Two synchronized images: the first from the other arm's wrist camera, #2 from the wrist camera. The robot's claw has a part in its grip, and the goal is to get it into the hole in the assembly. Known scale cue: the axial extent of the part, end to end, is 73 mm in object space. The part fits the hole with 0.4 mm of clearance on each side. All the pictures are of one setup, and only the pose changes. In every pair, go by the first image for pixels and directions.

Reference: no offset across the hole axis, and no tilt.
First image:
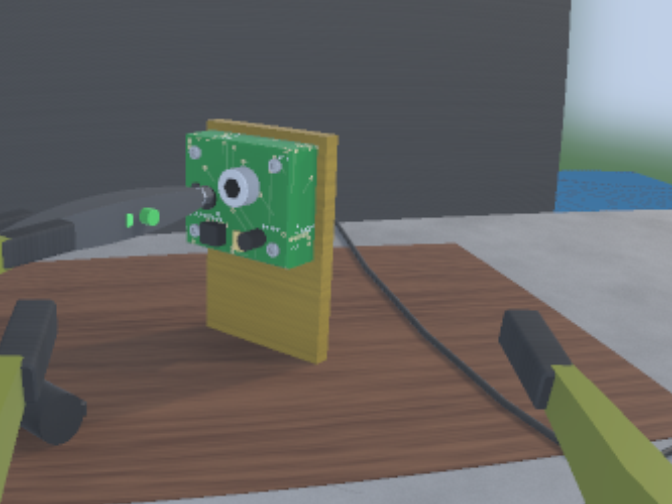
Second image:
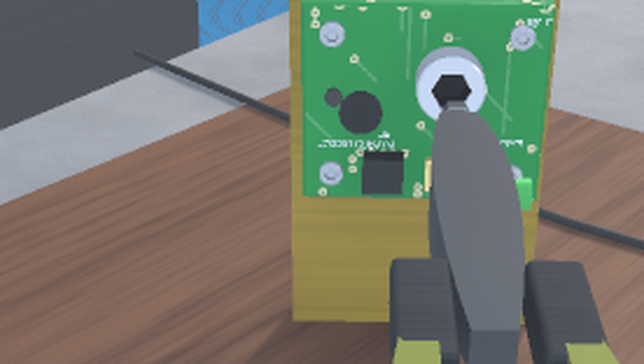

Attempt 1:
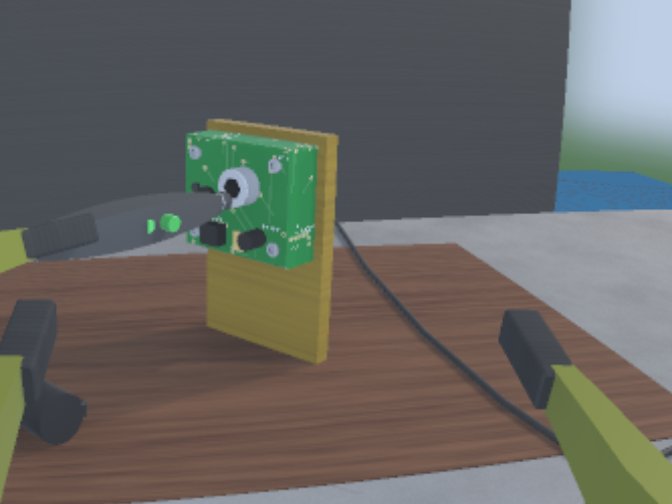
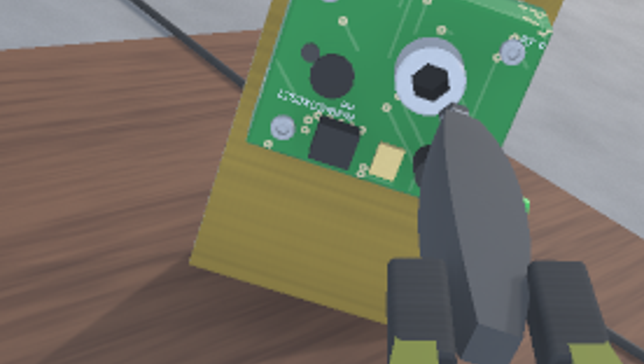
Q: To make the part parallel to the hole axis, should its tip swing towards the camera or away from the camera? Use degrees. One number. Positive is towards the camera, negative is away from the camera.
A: 0.0

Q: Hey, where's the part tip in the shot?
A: (226, 200)

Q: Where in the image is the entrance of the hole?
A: (231, 188)

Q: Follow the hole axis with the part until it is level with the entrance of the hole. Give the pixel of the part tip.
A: (242, 196)

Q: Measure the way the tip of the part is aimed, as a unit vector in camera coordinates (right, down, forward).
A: [0.70, -0.27, 0.66]

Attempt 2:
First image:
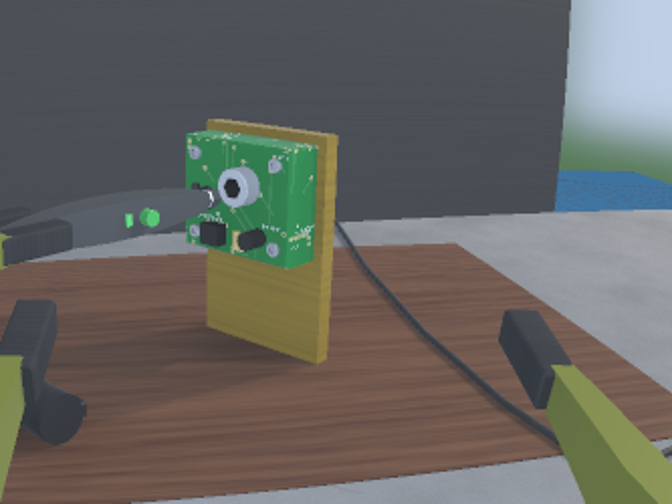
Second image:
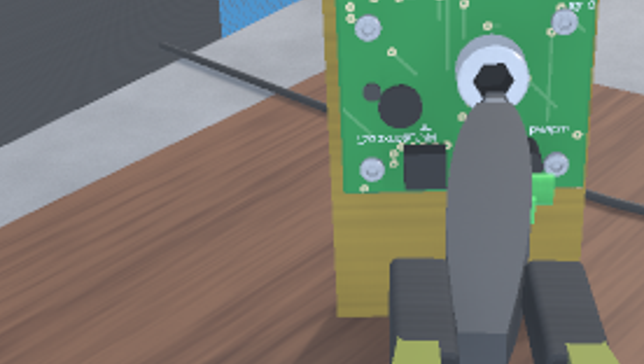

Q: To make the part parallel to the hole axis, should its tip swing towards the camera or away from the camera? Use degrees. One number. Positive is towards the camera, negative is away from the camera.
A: -6.0

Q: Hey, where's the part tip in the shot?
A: (215, 196)

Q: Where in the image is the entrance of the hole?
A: (231, 188)

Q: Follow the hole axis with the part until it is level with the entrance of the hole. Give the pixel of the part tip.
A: (231, 193)

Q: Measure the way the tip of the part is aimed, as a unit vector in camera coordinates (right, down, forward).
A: [0.77, -0.25, 0.59]

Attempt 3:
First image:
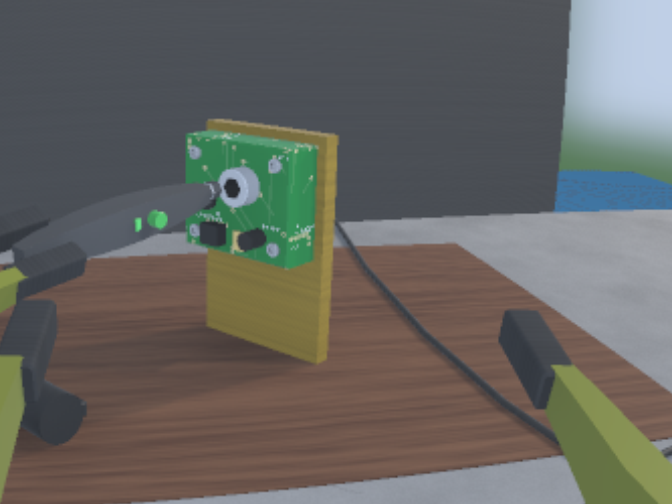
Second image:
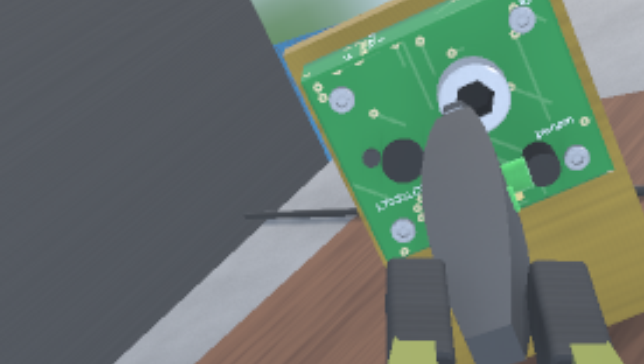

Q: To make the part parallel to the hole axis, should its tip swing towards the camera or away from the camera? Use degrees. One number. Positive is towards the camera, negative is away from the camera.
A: -4.0

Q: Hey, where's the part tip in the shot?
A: (216, 188)

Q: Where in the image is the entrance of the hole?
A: (231, 188)

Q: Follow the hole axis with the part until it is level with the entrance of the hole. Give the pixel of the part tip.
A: (223, 187)

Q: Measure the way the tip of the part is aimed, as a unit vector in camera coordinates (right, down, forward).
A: [0.72, -0.35, 0.60]
